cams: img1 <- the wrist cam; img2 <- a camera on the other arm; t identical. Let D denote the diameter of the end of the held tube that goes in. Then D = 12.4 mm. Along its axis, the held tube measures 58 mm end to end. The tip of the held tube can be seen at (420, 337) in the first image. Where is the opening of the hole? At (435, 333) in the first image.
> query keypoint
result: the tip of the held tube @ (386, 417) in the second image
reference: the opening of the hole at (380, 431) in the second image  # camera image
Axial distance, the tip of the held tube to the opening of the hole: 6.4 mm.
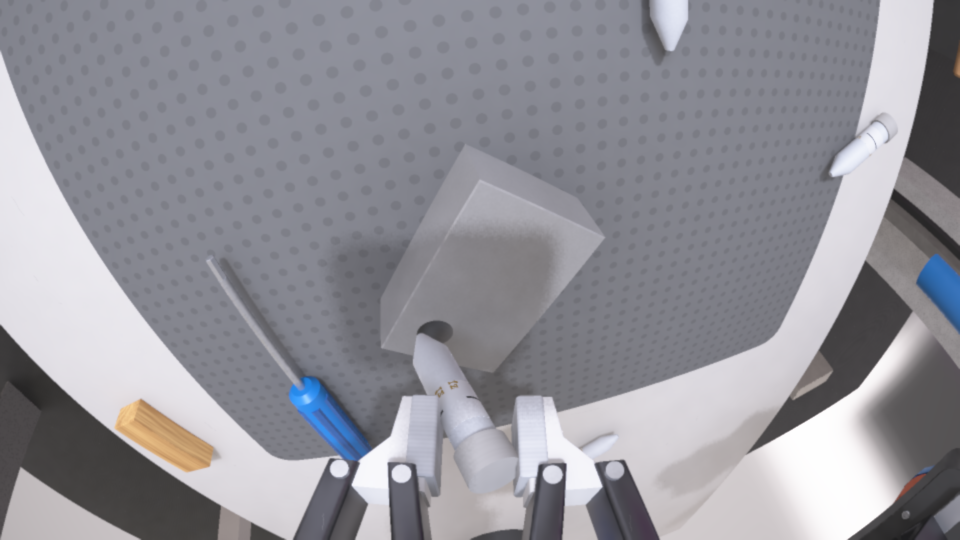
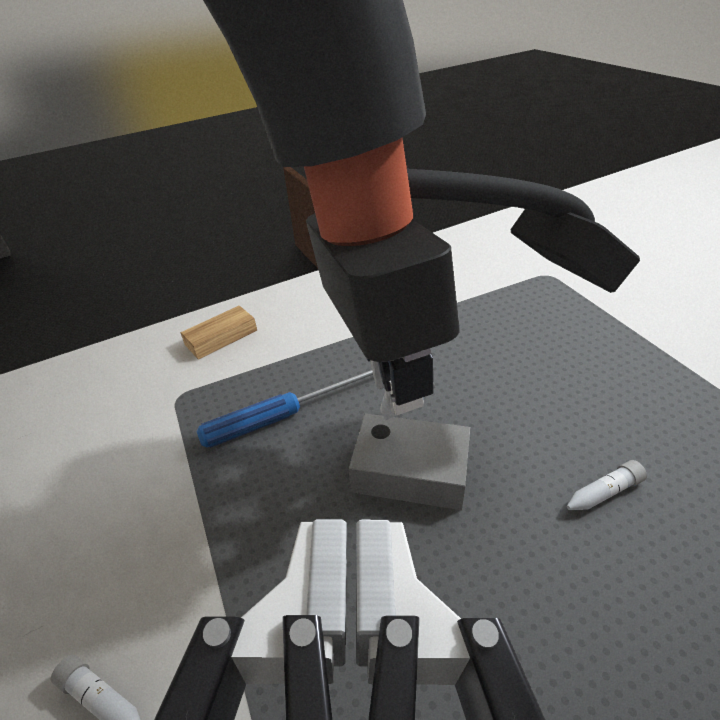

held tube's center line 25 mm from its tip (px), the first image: (447, 387)
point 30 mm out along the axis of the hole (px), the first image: (445, 403)
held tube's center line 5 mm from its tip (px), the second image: (387, 414)
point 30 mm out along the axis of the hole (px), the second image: (379, 400)
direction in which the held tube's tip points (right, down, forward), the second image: [-0.12, 0.59, 0.80]
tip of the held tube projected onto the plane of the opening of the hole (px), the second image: (386, 424)
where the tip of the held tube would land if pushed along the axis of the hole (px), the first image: (419, 323)

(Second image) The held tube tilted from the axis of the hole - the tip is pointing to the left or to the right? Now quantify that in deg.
left, 11°

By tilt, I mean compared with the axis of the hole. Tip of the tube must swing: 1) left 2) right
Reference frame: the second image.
2

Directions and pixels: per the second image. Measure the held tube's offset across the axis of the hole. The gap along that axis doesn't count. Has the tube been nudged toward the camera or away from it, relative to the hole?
Away from it

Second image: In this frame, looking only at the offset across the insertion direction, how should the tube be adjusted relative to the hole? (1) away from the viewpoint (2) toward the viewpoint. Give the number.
2

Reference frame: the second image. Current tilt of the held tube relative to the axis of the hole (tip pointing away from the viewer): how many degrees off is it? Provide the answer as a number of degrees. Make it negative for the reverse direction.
12

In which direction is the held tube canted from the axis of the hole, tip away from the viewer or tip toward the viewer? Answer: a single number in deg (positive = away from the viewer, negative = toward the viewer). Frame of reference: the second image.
12

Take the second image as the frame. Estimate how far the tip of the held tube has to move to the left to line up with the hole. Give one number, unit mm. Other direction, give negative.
4.2

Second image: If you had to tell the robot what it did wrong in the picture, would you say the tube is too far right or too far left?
I'd say it's too far right.
